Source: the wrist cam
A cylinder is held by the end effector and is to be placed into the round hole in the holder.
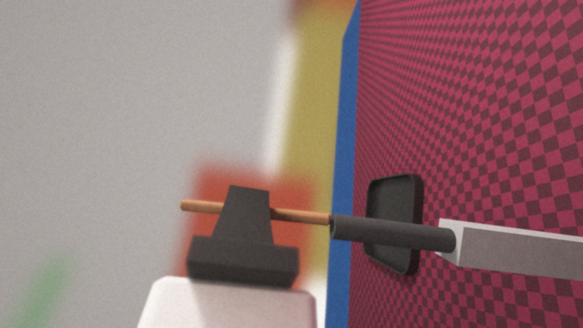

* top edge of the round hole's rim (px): [333, 219]
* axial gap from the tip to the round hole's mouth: 0 mm
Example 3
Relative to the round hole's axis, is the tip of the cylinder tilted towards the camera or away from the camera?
towards
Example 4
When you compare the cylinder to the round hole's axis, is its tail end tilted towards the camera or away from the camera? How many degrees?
8° away
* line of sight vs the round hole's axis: 76°
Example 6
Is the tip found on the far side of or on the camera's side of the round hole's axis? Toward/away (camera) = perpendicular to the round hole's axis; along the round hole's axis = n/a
far side
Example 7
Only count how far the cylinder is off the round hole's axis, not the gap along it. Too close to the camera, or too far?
Too far.
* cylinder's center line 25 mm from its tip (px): [269, 213]
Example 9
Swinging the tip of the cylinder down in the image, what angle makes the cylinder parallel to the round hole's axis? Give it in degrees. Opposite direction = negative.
1
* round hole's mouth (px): [332, 226]
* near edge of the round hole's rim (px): [334, 226]
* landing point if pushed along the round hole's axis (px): [330, 220]
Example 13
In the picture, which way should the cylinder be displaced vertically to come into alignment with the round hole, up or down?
Down
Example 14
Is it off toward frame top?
Yes
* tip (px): [330, 219]
